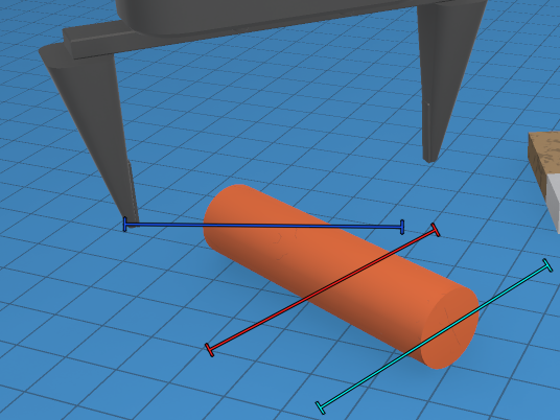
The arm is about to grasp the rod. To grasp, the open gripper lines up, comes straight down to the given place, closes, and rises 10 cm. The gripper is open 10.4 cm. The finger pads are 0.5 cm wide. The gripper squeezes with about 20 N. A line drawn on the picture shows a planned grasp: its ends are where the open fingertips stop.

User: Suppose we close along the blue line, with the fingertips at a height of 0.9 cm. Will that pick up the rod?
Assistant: No
